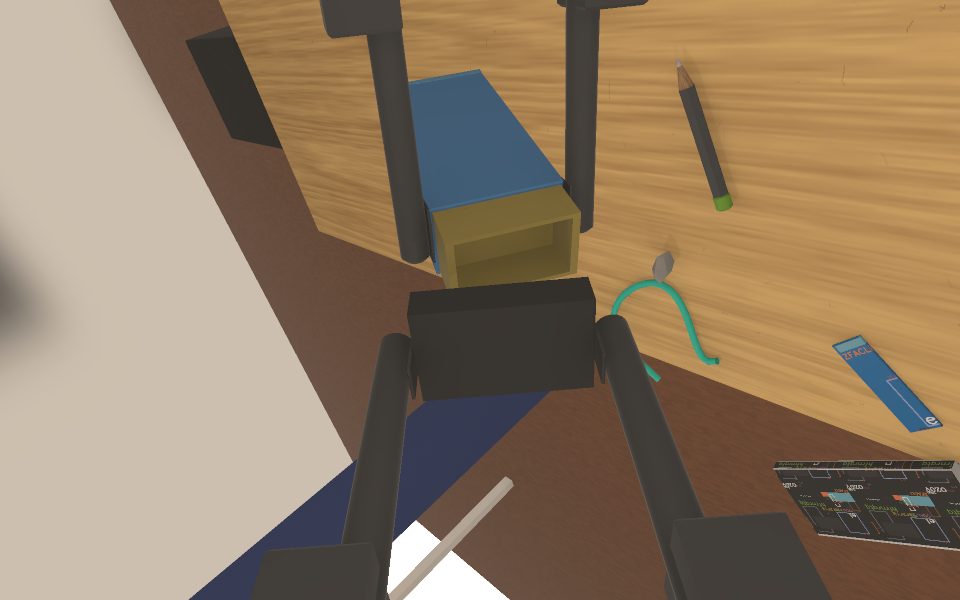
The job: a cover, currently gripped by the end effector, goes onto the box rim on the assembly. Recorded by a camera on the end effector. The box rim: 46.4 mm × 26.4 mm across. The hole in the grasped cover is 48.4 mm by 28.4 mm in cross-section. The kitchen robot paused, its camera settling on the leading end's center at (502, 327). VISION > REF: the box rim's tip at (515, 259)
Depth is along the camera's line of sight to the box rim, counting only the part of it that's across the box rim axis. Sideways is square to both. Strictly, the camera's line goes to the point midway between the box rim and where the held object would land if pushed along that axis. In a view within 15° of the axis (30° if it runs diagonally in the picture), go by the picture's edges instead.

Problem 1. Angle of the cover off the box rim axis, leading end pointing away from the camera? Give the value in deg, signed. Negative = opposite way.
14

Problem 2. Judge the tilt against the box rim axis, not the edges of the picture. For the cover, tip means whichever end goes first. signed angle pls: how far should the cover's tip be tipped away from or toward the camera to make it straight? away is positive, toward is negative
-14°

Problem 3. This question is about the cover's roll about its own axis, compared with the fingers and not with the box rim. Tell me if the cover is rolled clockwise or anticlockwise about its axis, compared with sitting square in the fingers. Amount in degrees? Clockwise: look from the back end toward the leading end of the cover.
0°

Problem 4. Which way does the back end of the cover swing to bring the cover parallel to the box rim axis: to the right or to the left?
Right

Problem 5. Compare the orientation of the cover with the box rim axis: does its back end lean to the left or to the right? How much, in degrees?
Left, 11°

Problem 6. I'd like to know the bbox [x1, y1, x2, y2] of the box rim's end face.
[444, 212, 581, 303]

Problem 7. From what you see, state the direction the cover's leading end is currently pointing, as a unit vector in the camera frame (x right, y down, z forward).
[-0.02, -0.55, 0.83]

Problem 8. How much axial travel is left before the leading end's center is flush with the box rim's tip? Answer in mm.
26.3 mm

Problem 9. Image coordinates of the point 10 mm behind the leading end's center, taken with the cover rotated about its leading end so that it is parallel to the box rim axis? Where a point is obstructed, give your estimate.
(512, 351)

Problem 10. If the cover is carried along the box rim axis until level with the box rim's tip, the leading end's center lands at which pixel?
(478, 274)
